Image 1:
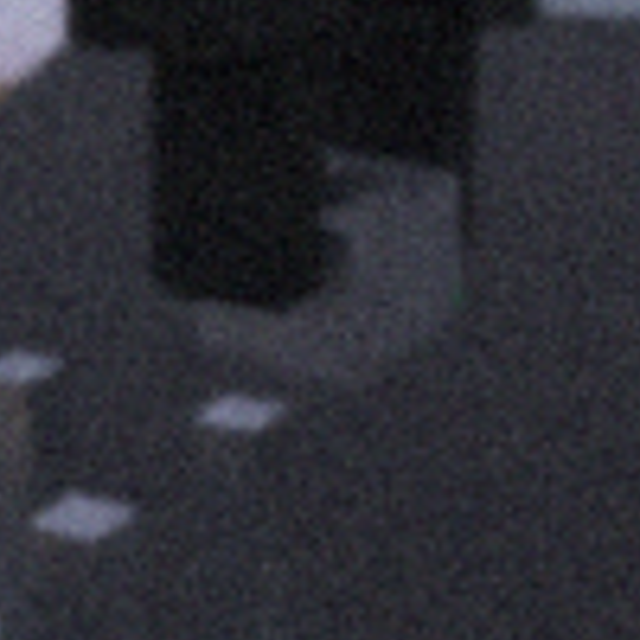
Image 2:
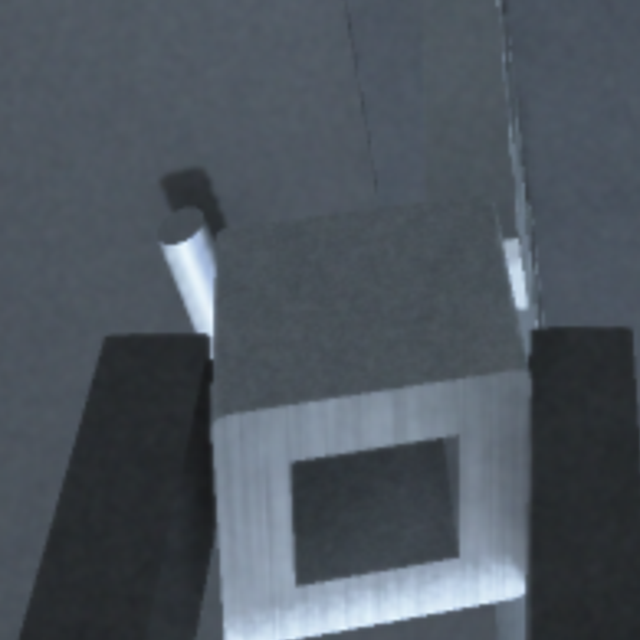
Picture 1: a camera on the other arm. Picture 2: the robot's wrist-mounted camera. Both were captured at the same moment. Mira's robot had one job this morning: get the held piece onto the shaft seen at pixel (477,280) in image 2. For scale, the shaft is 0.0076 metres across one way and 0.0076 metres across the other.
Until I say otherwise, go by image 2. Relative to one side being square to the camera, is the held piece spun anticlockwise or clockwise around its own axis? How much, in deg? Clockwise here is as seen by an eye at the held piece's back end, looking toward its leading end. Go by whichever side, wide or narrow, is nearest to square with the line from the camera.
Clockwise, 3°

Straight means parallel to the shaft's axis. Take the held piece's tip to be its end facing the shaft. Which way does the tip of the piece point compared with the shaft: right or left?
Left

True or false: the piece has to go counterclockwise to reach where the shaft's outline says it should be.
True.

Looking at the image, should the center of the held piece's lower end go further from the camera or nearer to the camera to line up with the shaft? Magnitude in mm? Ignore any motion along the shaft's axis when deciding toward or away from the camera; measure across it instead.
Further, 5 mm

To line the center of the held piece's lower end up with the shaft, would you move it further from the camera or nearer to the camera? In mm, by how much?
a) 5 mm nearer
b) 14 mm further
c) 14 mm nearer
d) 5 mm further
d

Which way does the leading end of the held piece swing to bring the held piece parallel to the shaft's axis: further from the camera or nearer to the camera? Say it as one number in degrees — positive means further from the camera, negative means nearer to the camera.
-2

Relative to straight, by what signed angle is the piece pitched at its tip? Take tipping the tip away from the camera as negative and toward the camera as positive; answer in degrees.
-2°
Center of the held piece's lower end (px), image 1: (328, 332)
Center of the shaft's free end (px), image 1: (242, 412)
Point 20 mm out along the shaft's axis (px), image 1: (239, 235)
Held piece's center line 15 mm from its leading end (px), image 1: (325, 203)
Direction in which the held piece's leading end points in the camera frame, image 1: [0.01, 0.88, 0.48]
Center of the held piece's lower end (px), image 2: (359, 317)
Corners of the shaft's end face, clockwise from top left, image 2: (426, 253), (518, 238), (527, 307), (437, 322)
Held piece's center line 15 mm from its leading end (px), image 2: (374, 485)
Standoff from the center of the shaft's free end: 7 mm
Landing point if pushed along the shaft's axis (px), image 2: (361, 243)
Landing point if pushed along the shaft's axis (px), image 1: (328, 395)
